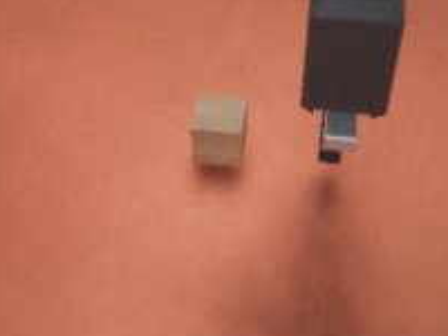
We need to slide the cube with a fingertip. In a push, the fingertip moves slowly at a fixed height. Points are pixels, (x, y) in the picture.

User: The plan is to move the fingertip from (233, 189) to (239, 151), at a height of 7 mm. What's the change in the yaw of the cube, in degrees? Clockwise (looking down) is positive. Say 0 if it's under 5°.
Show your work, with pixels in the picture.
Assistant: In the picture, it goes mostly up.
The center of mass is at (219, 130). Projected to the push's height, it's at (219, 136).
The push's line passes right of the center of mass.
Pushing up, right of the center of mass, turns it counterclockwise.
Answer: -42
